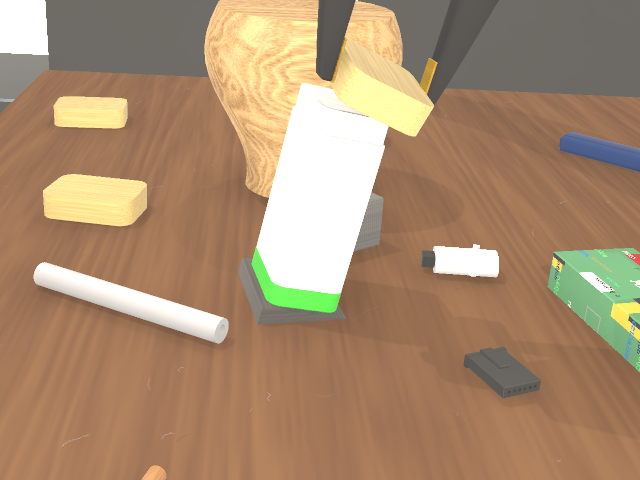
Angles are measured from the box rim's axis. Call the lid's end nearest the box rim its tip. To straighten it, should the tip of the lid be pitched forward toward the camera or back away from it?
The tip should be pitched forward toward the camera.
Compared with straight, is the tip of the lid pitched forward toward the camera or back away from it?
The tip is pitched back away from the camera.
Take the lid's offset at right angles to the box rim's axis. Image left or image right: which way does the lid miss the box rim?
Image right
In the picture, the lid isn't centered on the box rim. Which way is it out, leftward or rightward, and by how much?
Rightward, 9 mm
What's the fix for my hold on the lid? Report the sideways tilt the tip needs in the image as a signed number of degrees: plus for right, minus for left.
14°
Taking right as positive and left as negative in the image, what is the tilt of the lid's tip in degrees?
-14°
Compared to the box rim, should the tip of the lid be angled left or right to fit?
Right.
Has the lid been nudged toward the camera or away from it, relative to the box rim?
Toward it
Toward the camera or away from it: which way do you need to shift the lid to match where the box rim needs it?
Away
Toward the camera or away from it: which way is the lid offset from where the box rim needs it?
Toward
